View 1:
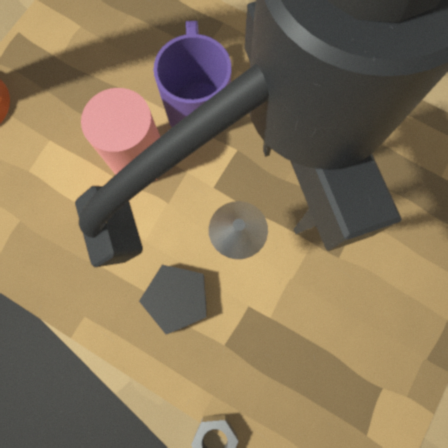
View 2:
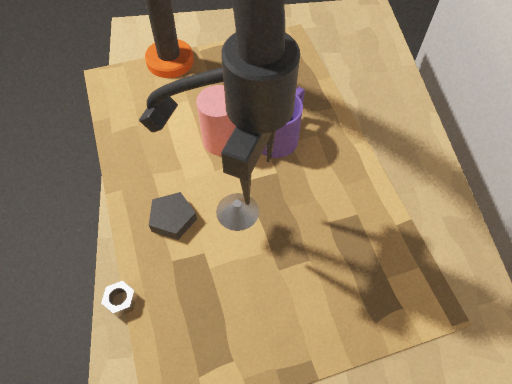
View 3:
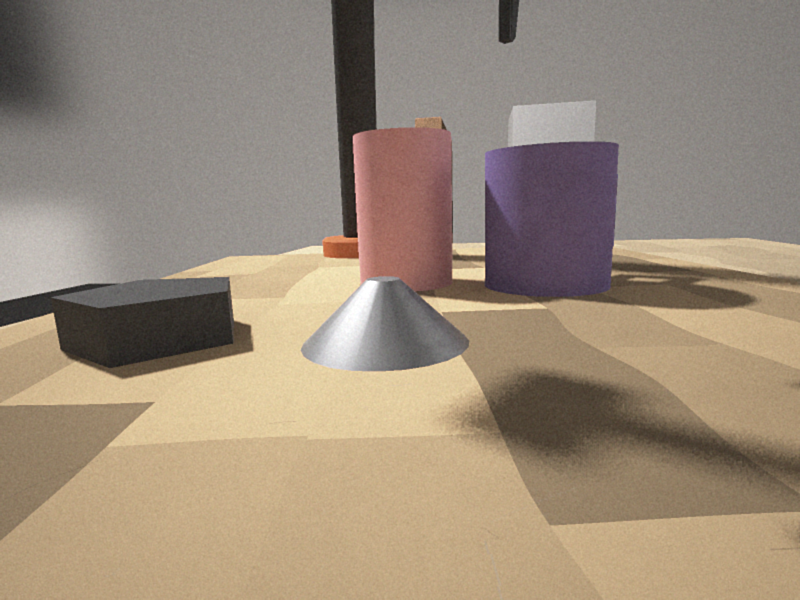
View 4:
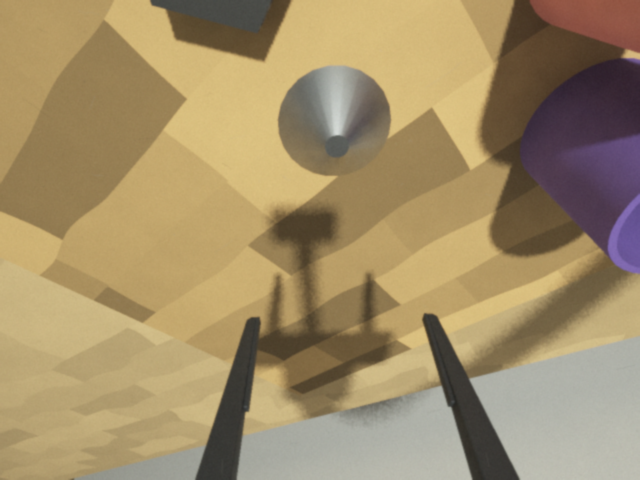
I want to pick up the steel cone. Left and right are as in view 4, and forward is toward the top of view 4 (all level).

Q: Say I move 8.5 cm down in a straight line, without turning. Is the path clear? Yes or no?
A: Yes
